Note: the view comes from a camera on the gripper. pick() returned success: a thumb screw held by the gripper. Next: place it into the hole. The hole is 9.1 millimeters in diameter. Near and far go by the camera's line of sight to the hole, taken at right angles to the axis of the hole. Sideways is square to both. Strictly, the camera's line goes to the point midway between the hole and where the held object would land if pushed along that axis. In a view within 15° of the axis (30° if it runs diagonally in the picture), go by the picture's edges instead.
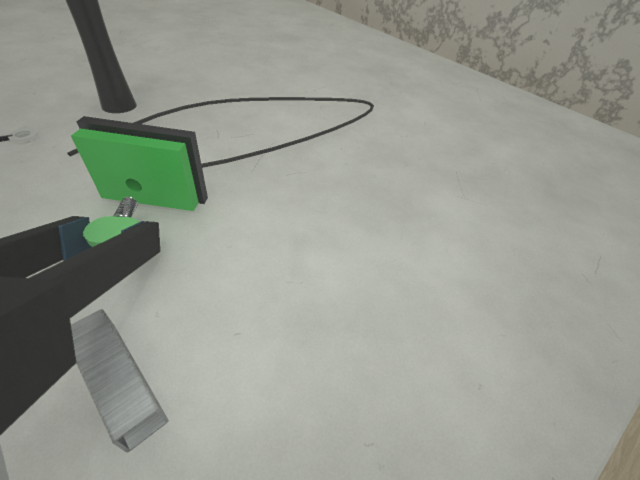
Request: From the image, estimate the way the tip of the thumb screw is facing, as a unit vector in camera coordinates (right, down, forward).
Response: [-0.03, -0.74, 0.67]

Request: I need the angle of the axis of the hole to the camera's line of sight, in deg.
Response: 49°

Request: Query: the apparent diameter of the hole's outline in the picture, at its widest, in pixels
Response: 18 px

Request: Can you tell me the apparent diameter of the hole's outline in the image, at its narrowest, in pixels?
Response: 10 px

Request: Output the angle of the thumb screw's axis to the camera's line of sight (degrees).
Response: 48°

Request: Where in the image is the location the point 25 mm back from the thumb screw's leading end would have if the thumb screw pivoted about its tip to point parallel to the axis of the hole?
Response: (104, 233)

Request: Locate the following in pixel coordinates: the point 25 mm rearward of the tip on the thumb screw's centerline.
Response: (112, 234)

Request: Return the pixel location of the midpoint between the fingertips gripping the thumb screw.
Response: (117, 234)

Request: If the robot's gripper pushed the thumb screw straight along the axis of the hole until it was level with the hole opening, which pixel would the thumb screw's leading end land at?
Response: (140, 189)

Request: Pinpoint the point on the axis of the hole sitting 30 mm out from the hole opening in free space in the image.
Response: (103, 220)

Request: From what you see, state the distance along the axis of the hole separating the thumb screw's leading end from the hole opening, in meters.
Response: 0.0114 m

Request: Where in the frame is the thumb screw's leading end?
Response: (130, 201)

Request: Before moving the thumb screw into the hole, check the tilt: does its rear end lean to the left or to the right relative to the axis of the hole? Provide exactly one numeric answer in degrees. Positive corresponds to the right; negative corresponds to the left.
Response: 7

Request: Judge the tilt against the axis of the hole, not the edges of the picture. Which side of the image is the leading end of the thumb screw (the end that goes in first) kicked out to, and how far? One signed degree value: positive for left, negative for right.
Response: 7°

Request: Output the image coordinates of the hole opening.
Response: (133, 185)
